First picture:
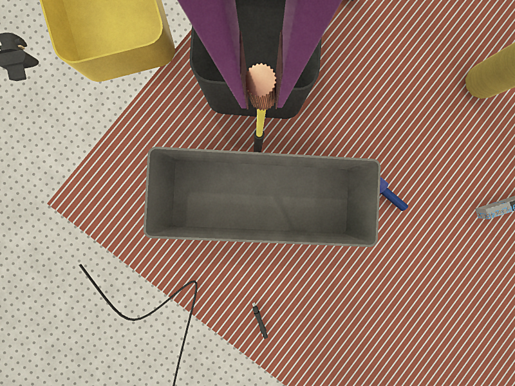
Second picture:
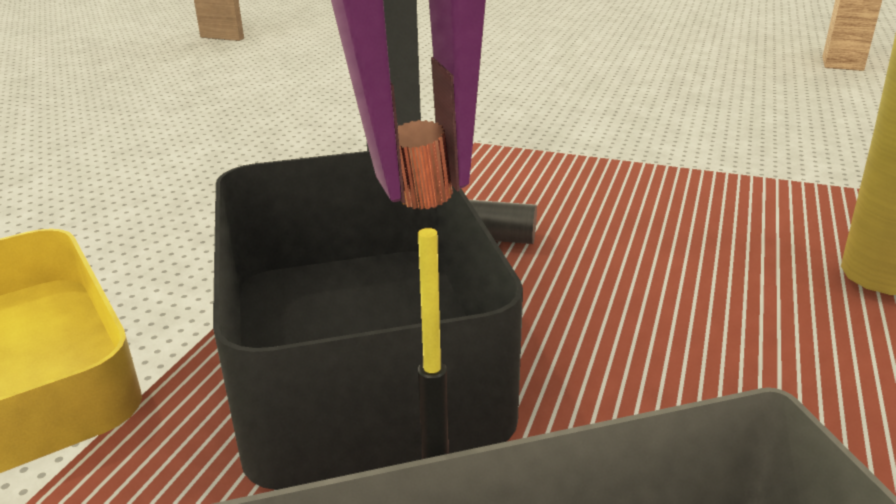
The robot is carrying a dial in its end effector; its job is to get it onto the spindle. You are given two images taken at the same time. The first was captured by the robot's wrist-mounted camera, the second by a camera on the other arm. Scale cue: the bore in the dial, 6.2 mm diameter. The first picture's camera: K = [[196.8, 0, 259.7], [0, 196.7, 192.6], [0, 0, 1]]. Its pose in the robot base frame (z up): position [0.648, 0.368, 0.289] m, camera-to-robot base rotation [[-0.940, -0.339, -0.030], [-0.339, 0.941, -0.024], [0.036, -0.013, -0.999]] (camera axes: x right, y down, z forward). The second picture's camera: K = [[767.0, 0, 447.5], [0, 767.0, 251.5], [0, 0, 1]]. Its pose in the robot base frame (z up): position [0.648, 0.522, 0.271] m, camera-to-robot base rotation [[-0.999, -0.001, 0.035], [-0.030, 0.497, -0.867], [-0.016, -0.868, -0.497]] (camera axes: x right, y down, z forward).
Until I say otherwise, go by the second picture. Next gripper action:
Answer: Swing the dial's top 6° to the right and 7° further from the camera, pivoting on its bottom. Move the dial 1.9 mm nearer to the camera. Then guide it straight on.
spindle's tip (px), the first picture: (261, 108)
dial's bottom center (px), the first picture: (263, 97)
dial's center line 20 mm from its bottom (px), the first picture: (260, 81)
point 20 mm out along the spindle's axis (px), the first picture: (263, 93)
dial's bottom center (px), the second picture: (426, 194)
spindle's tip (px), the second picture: (427, 232)
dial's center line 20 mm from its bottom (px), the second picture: (417, 137)
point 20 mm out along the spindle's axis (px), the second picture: (425, 174)
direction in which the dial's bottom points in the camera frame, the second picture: [0.11, 0.79, 0.60]
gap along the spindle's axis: 12.5 mm
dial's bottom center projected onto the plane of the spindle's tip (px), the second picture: (427, 230)
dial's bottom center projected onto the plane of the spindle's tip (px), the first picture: (262, 106)
